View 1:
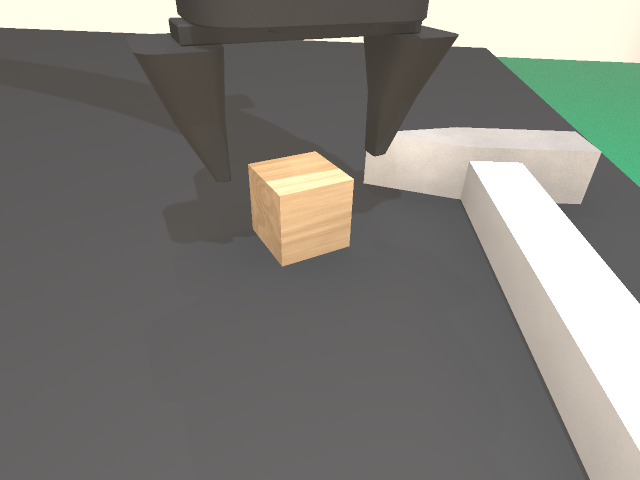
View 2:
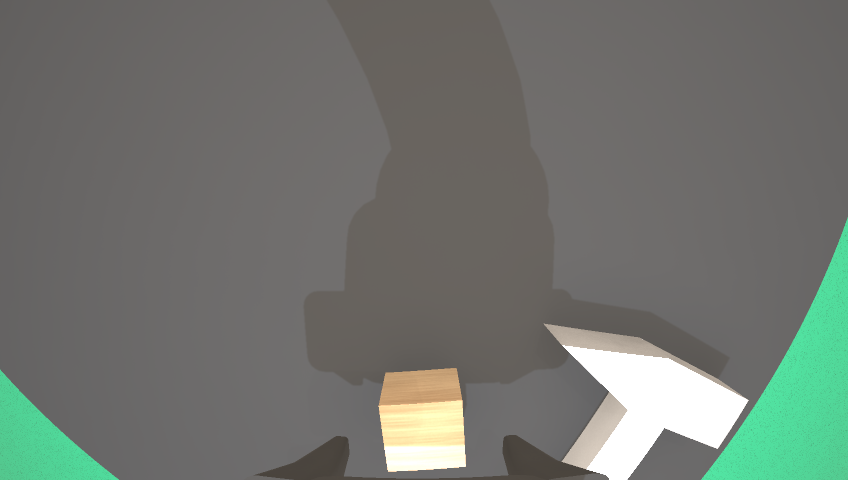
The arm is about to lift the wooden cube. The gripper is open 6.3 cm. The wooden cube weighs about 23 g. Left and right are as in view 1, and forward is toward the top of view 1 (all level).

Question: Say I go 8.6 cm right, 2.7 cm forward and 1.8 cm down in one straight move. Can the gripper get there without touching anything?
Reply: No
